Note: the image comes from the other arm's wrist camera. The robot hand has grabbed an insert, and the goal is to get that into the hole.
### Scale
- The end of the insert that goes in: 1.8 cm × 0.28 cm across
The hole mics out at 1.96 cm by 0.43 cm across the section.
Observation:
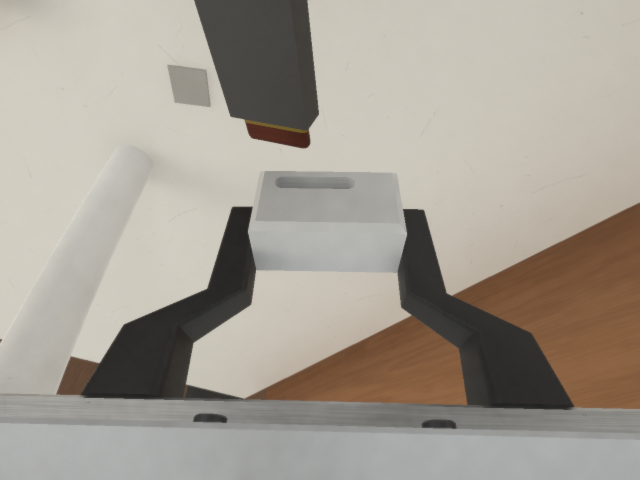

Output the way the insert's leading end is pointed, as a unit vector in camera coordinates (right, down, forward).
[0.09, 0.62, 0.78]
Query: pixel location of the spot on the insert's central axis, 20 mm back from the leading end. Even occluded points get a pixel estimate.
(263,65)
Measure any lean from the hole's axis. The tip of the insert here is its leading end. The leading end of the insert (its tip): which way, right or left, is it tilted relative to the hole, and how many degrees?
Right, 5°
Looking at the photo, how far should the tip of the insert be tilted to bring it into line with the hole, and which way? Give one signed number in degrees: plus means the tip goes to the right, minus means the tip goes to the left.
-5°
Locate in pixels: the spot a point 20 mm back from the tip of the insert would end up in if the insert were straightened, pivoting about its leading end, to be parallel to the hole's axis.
(271,63)
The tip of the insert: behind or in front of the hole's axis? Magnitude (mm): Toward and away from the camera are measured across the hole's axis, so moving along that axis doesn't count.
14.6 mm behind
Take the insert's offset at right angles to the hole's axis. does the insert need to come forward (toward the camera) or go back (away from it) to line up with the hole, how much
forward, 14.6 mm
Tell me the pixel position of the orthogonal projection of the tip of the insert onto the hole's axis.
(314,174)
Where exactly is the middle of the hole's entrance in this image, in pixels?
(315,182)
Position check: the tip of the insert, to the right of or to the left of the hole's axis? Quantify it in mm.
8.3 mm left
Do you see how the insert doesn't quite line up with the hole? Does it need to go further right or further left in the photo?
It needs to go further right.
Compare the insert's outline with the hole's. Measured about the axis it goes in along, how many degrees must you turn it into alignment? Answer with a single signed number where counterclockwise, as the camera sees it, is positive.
+22 degrees
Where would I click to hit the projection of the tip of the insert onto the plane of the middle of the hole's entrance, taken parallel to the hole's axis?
(280,148)
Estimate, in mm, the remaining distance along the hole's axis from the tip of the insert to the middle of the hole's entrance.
2.4 mm
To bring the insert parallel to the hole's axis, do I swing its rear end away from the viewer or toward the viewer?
away
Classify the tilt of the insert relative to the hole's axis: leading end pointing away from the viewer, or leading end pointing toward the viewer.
away
